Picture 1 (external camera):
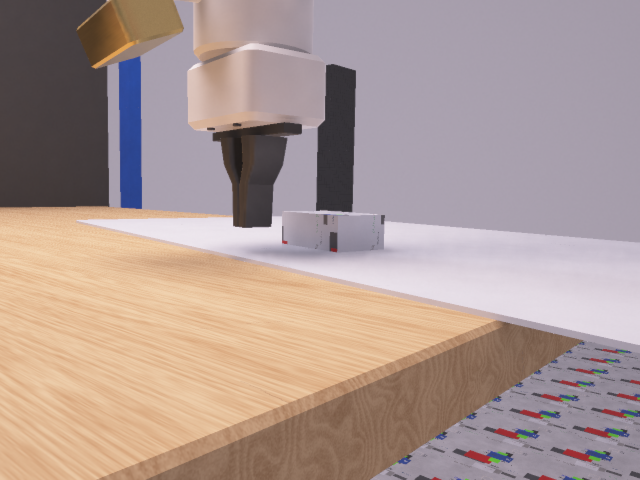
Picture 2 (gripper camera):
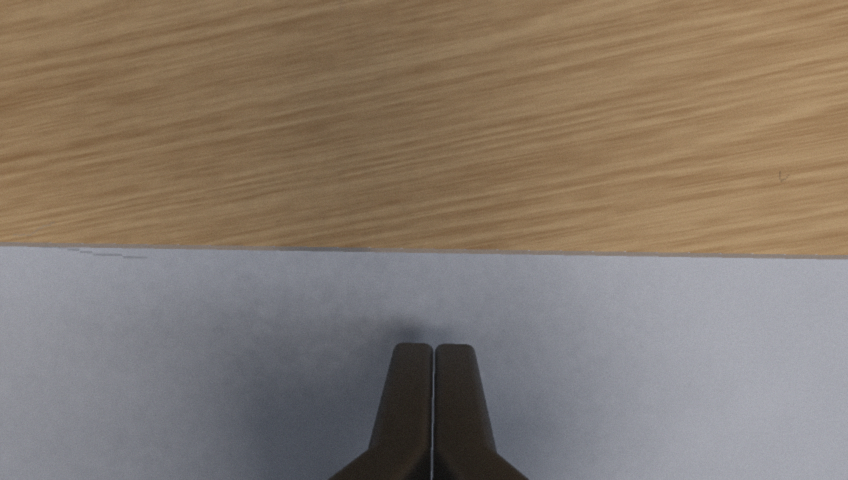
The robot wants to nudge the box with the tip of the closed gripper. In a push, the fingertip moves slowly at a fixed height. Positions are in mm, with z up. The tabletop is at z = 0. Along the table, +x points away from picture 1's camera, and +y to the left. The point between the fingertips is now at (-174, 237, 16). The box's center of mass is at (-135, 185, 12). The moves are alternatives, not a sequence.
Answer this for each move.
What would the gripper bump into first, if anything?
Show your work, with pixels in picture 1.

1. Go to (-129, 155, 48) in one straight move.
Path of the gripper's tip: (252, 226) to (374, 179)
Height above the table: 16 mm to 48 mm
Nothing is in the way.
Answer: Nothing

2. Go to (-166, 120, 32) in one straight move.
Path of the gripper's tip: (252, 226) to (433, 204)
Height above the table: 16 mm to 32 mm
After 41 mm, a finger hits the box at (330, 214).
Answer: The box

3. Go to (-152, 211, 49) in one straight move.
Path of the gripper's tip: (252, 226) to (295, 175)
Height above the table: 16 mm to 49 mm
Nothing is in the way.
Answer: Nothing
